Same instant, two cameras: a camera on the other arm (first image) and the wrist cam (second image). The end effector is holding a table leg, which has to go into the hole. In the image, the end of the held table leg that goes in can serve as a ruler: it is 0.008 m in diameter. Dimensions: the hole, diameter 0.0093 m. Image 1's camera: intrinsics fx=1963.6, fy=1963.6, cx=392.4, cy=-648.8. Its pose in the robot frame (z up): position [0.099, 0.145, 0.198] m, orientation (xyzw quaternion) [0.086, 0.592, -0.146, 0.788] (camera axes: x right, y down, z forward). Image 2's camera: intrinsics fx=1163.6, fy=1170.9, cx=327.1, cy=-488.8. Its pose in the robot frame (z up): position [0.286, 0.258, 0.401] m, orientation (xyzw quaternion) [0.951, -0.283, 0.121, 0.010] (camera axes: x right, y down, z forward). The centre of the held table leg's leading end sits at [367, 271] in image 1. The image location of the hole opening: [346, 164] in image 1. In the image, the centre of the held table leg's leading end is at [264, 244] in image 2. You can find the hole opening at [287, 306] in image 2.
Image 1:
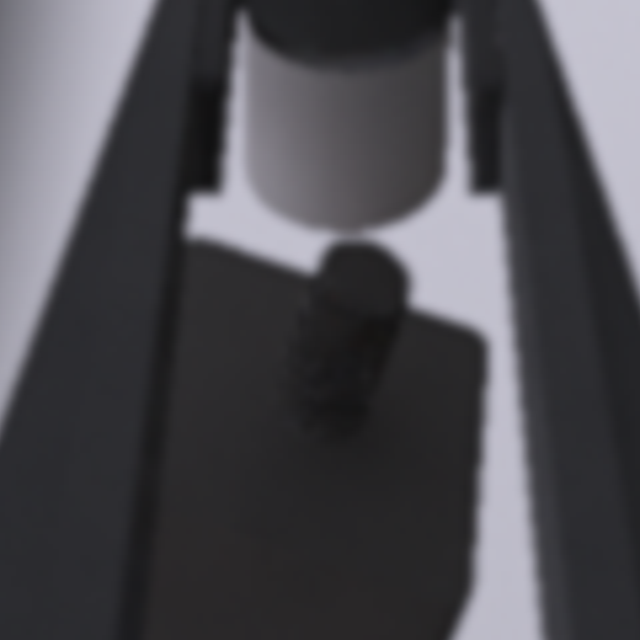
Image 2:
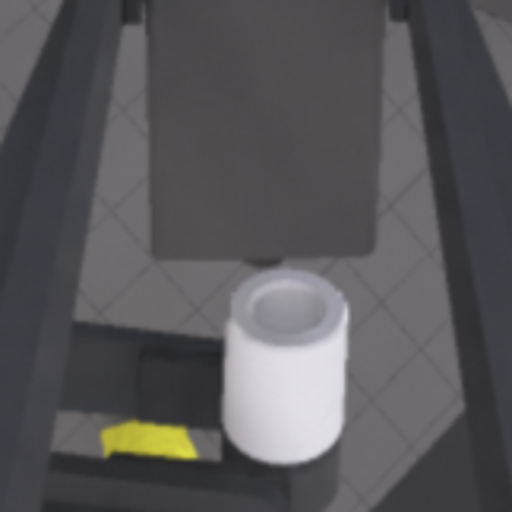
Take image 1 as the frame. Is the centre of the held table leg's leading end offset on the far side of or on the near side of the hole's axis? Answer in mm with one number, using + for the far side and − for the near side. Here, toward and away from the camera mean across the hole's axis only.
-4
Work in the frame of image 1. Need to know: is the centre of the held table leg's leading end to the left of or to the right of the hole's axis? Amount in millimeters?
right, 2 mm
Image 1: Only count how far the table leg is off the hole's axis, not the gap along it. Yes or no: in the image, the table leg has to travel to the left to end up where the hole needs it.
Yes
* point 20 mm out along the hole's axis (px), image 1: [344, 371]
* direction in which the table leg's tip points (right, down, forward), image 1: [0.30, -0.92, -0.27]
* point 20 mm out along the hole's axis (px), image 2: [293, 156]
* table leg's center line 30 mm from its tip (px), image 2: [265, 60]
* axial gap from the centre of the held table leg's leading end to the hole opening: 7 mm
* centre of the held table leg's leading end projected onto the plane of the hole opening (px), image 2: [261, 295]
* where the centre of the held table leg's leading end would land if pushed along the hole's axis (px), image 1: [368, 197]
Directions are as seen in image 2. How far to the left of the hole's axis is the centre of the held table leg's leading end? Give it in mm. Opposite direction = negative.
+4
